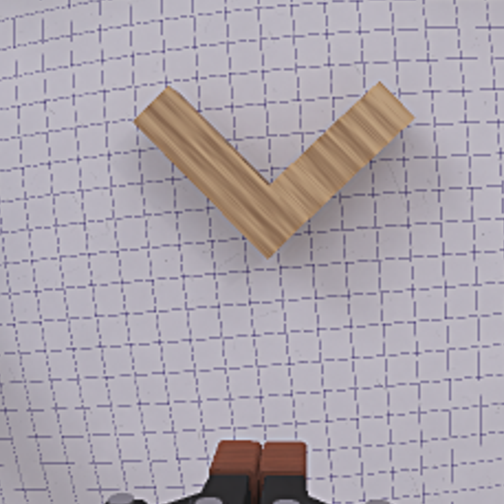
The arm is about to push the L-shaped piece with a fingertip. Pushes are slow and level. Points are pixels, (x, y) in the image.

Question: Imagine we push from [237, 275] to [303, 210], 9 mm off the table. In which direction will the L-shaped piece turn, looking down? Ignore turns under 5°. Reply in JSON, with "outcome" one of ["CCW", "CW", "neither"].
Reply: {"outcome": "CCW"}
